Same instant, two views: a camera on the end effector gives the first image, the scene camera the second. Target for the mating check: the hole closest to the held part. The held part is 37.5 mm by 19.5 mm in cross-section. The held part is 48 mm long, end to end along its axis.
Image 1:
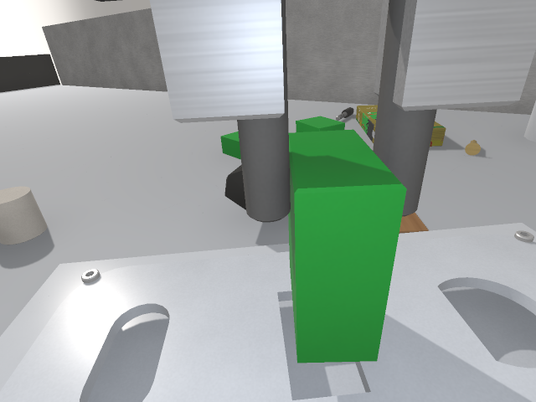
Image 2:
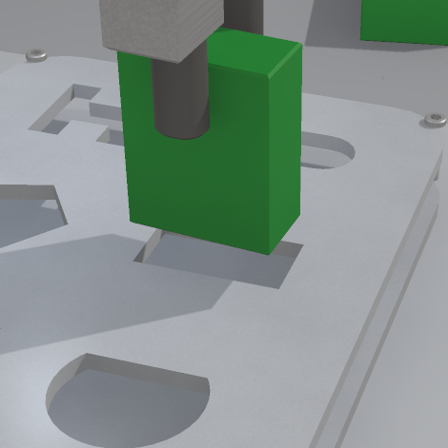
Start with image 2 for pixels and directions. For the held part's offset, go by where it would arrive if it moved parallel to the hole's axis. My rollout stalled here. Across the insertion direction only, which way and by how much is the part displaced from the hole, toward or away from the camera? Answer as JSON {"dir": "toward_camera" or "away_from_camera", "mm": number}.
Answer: {"dir": "toward_camera", "mm": 2.6}

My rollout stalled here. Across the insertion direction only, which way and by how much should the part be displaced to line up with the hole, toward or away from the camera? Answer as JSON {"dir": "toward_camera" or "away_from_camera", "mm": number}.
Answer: {"dir": "away_from_camera", "mm": 2.6}

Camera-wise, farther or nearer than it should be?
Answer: Nearer

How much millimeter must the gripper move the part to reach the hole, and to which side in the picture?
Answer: 0.7 mm to the right

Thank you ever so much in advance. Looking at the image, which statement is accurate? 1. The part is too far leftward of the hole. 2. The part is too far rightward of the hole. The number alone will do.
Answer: 1

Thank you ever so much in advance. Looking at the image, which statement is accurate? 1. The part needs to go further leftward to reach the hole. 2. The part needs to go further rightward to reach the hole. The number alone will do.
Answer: 2

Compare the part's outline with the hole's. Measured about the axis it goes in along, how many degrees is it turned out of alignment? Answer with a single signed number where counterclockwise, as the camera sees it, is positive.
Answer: -5 degrees

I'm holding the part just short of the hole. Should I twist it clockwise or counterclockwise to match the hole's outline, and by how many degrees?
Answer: Counterclockwise, 5 degrees.

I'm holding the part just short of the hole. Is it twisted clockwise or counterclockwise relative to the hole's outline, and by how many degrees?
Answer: Clockwise, 5 degrees.
